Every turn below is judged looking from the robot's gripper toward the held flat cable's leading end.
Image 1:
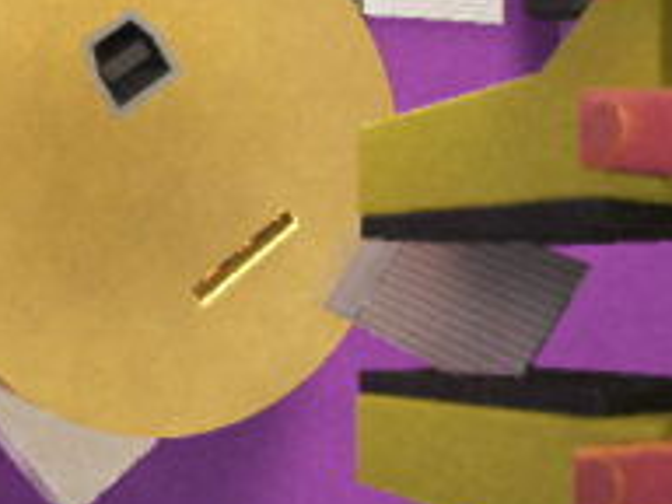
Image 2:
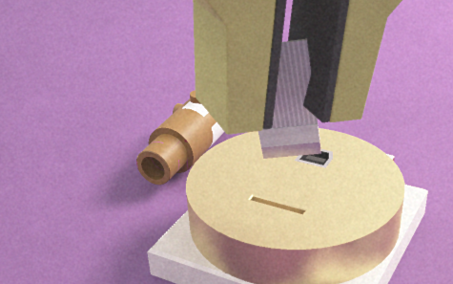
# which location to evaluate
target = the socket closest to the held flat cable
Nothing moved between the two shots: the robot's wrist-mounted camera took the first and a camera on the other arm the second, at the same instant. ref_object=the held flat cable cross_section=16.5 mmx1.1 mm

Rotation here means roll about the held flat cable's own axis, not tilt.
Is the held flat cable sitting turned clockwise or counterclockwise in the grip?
clockwise
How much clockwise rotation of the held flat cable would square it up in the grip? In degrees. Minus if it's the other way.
-28
